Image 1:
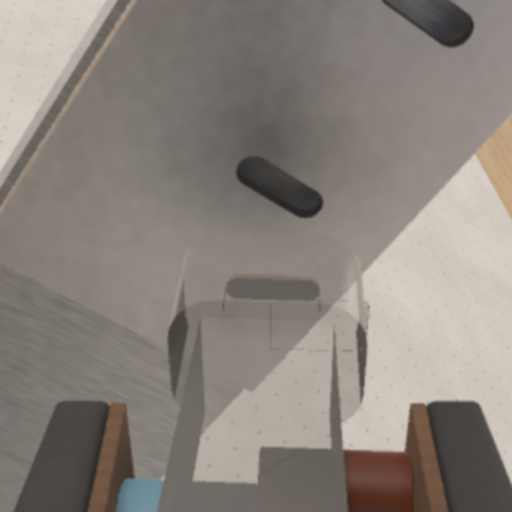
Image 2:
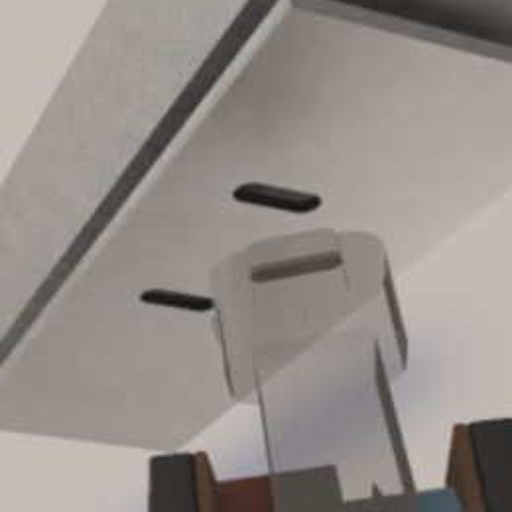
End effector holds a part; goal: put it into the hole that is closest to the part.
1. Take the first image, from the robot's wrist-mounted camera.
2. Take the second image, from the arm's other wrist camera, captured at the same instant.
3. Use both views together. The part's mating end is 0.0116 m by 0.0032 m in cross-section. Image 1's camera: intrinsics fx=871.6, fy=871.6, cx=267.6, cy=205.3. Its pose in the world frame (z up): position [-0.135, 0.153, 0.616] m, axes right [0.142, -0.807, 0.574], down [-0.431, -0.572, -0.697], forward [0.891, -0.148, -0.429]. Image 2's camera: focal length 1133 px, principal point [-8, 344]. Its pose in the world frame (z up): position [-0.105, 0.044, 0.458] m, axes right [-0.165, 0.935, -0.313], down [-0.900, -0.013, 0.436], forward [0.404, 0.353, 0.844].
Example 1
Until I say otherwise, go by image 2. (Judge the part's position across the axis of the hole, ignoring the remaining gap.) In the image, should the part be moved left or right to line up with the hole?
Left

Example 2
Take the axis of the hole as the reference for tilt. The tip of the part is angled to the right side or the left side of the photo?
It is angled to the left side.

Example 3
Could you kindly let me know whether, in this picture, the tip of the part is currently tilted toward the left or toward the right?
The tip is tilted toward the left.

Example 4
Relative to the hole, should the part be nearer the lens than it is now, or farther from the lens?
Farther

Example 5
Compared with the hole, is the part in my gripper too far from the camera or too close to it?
It's too close to the camera.

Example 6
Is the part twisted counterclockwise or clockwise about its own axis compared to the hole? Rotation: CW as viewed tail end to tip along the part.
Counterclockwise

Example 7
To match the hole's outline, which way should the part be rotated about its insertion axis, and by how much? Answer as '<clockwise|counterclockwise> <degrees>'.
clockwise 35
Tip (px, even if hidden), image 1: [273, 268]
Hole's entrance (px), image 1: [280, 187]
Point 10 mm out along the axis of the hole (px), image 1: [281, 228]
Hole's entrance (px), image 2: [277, 198]
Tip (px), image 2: [290, 240]
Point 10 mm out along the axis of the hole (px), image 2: [285, 260]
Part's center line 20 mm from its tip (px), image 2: [317, 379]
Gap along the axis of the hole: 10.5 mm
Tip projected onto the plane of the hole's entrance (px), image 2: [280, 173]
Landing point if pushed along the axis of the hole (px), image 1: [273, 223]
